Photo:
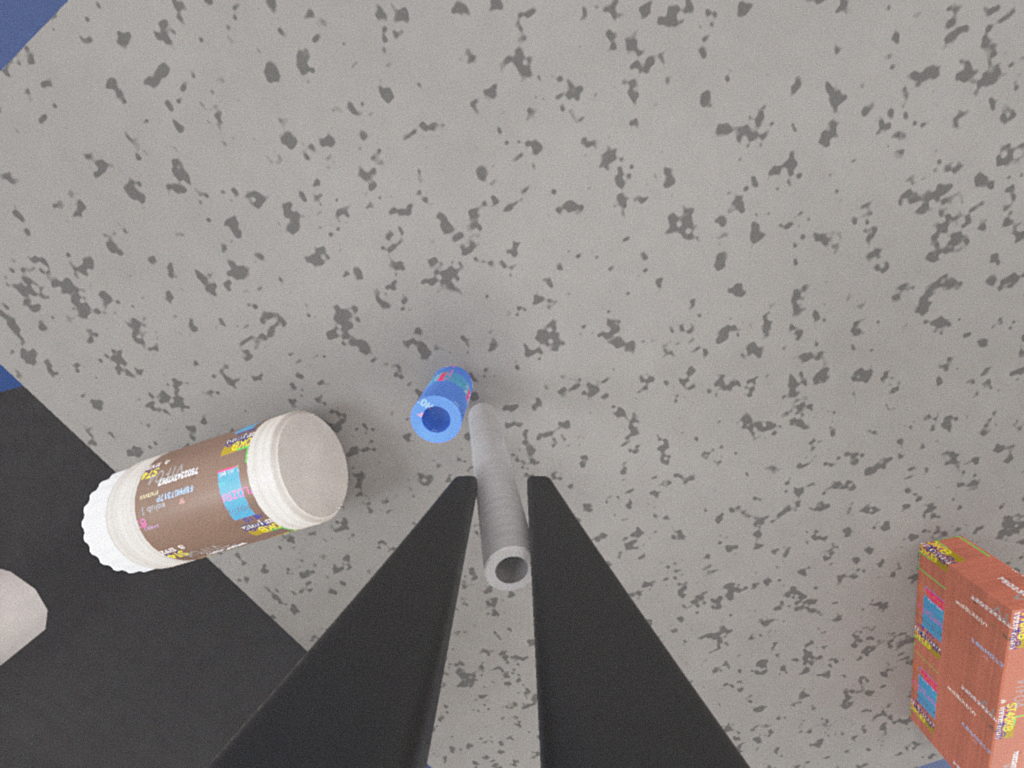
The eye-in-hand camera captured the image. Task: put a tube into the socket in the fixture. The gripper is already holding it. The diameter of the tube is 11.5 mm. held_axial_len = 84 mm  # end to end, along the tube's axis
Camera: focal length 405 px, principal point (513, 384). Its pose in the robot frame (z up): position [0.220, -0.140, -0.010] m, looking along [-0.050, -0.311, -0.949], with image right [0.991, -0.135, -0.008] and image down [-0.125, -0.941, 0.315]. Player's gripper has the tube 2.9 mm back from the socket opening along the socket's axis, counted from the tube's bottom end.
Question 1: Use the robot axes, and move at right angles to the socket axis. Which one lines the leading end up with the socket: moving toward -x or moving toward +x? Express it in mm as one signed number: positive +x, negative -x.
-19.7
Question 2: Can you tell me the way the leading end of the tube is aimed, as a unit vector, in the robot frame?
[-0.15, 0.02, -0.99]
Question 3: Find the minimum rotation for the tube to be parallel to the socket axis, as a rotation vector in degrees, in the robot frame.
[-1, -9, 0]
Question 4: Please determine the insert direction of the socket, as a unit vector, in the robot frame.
[0.00, 0.00, -1.00]
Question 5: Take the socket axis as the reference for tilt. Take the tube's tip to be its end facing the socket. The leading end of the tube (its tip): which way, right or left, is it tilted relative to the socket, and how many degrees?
Left, 8°
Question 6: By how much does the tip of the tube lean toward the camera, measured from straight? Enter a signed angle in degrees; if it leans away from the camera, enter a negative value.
-3°
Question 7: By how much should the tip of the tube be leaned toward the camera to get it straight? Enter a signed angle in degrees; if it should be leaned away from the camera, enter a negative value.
3°
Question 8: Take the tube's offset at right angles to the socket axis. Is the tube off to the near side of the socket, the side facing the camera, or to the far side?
near
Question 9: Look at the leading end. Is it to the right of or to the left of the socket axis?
Right
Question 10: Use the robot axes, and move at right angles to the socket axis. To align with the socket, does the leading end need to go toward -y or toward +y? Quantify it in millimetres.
0.2 mm -y
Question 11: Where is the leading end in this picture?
(482, 416)
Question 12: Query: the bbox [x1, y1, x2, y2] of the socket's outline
[421, 406, 450, 432]
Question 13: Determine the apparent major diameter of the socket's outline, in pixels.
29
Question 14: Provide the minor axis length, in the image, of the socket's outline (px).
26
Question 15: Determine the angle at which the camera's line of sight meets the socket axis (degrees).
26
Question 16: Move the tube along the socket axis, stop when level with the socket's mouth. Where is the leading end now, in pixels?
(483, 413)
